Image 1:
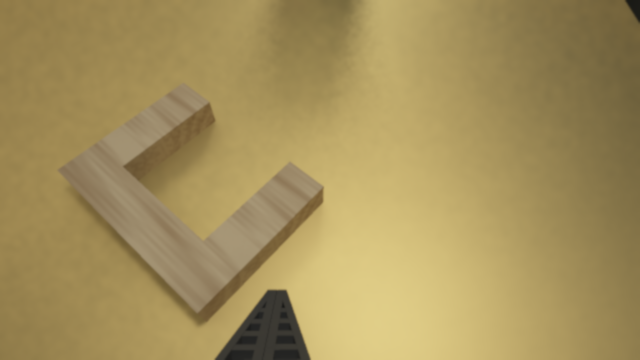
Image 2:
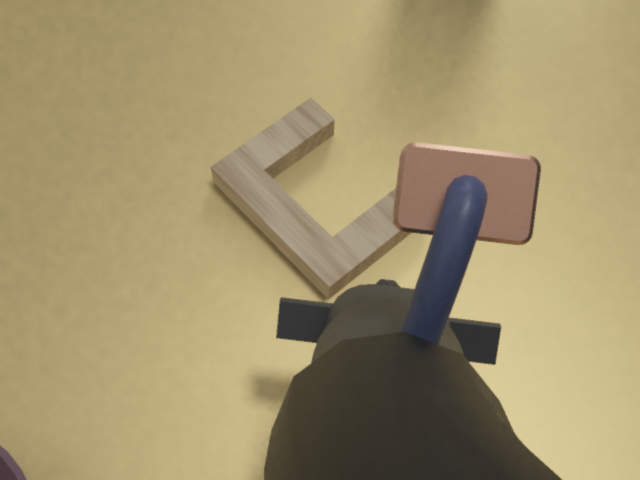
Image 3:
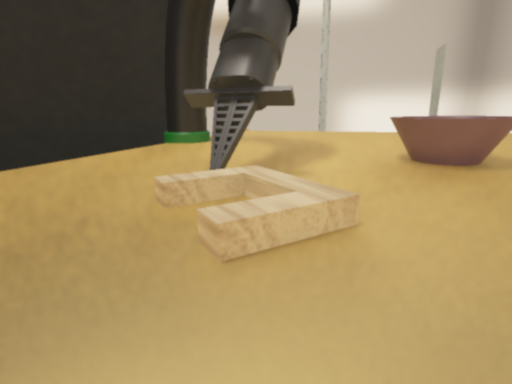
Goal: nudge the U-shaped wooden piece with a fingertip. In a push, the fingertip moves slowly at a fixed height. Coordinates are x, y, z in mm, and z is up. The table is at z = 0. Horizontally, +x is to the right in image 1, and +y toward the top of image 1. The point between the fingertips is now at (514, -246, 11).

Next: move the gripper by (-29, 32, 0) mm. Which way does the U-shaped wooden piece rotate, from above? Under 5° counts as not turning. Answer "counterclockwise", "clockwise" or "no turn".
no turn
